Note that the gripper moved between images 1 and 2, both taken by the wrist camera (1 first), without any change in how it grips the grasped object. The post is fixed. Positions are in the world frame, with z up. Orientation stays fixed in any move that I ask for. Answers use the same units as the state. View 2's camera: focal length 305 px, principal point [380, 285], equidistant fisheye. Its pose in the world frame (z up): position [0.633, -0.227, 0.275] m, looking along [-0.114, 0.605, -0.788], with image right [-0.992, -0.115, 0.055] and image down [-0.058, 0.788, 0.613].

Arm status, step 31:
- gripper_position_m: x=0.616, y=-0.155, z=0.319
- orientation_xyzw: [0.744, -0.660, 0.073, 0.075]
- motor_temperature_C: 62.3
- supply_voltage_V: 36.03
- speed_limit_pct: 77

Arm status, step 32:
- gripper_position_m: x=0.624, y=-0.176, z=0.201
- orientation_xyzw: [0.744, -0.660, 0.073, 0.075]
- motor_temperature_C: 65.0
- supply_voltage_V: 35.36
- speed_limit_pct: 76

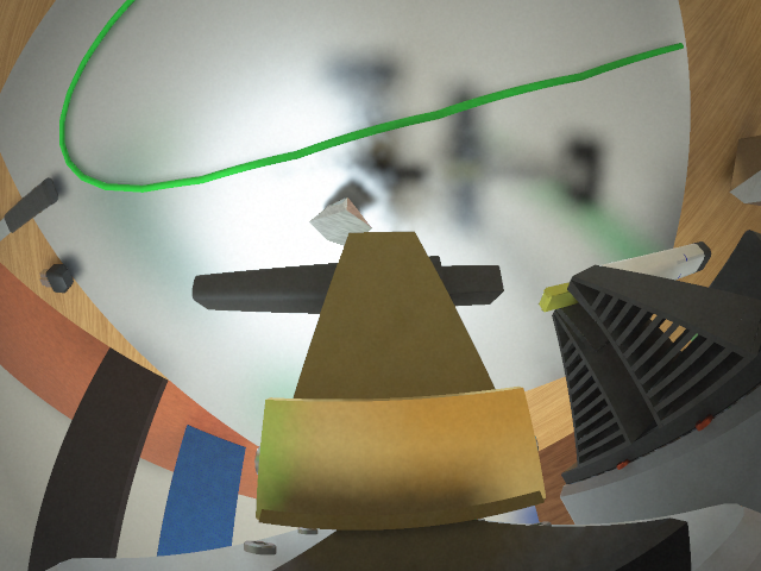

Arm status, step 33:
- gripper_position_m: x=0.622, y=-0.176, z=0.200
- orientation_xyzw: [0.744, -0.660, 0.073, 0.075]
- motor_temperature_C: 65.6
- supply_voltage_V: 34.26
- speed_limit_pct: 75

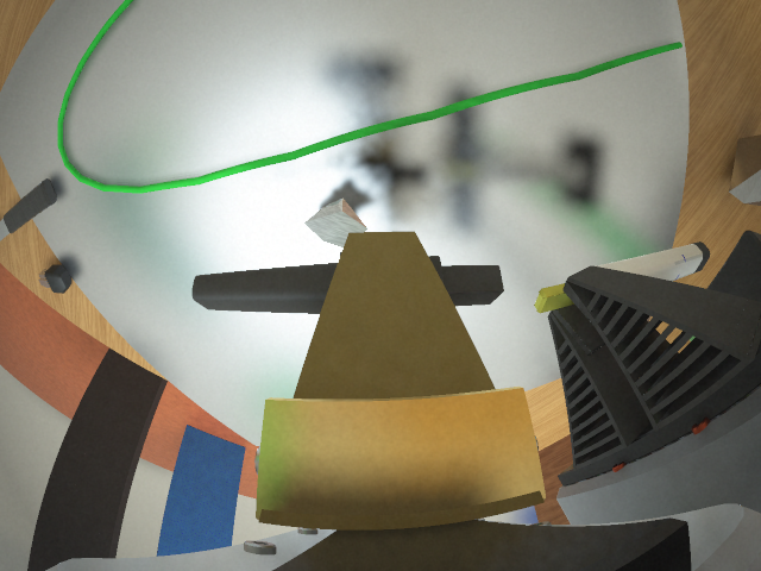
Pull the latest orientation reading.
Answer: [0.744, -0.660, 0.073, 0.075]

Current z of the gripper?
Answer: 0.200
